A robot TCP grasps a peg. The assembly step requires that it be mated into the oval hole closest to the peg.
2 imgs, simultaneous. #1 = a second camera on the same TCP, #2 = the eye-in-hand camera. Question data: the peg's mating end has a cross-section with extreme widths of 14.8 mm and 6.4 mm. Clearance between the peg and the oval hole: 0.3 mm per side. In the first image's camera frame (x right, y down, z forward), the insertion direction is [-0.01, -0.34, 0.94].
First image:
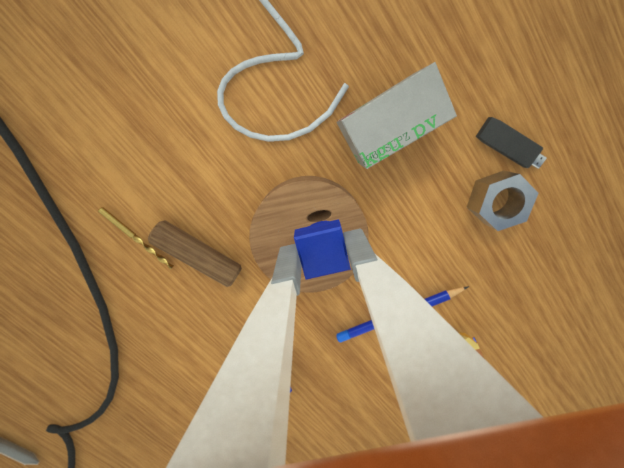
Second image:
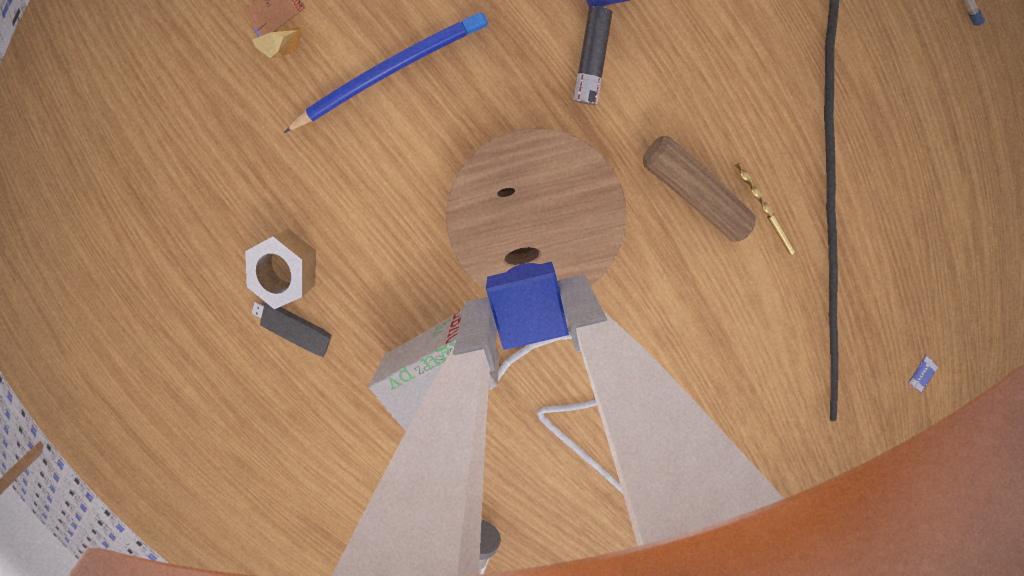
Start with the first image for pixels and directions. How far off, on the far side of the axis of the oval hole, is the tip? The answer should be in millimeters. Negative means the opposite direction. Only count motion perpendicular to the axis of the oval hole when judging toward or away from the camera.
0
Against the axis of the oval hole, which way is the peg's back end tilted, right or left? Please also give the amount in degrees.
0.3° left
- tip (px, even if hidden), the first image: (320, 226)
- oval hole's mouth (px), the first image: (319, 216)
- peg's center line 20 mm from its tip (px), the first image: (321, 238)
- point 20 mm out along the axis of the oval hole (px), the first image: (320, 226)
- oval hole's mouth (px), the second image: (522, 256)
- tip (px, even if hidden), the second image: (523, 271)
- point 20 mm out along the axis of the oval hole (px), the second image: (523, 270)
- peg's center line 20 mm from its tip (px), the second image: (525, 289)
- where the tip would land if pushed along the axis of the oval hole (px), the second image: (522, 256)
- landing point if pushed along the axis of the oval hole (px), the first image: (319, 216)
